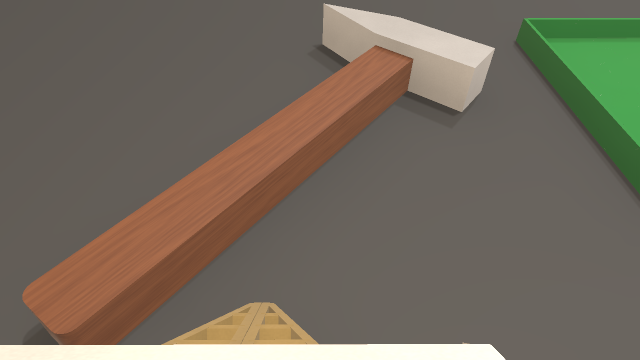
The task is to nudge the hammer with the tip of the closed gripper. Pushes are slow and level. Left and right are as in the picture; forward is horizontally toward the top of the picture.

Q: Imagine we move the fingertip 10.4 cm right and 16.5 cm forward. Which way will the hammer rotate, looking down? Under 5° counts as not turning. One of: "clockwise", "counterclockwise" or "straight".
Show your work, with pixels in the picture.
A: The push goes from (262, 312) to (452, 76).
In the picture, it goes mostly up.
The center of mass is at (397, 64). Projected to the push's height, it's at (396, 70).
The push's line passes right of the center of mass.
Pushing up, right of the center of mass, turns it counterclockwise.
Answer: counterclockwise
